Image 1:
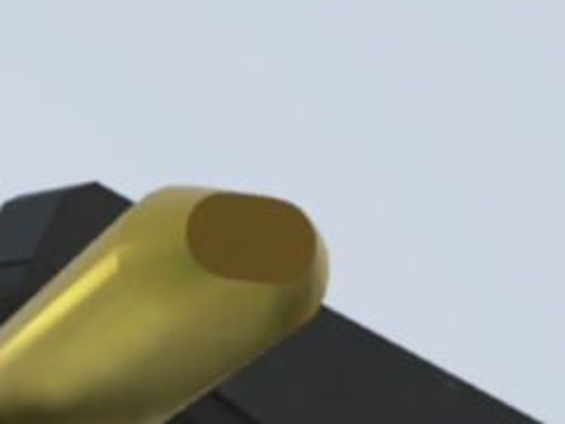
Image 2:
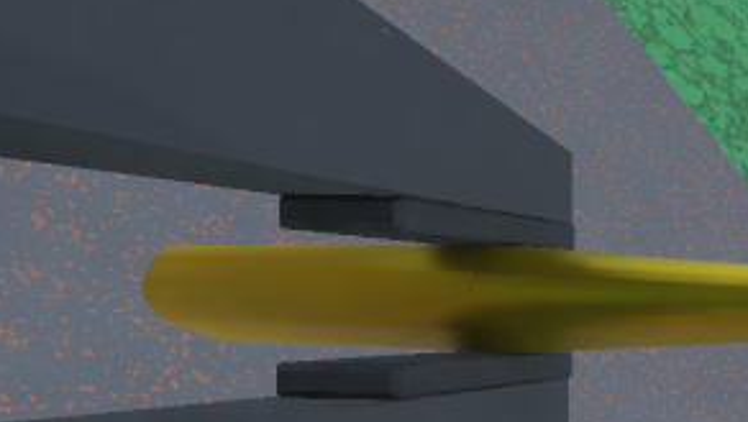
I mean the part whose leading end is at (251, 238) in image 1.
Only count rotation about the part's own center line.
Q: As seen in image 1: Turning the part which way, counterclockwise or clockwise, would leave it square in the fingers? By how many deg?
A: Clockwise, 22.5°

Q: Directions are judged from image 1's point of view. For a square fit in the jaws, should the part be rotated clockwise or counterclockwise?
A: Clockwise

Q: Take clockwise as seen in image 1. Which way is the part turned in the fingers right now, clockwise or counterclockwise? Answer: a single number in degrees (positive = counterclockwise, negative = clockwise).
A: 22.5

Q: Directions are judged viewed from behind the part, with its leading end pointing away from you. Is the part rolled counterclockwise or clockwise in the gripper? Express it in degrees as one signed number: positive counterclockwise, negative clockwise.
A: -22.5

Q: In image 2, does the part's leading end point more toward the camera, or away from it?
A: Away
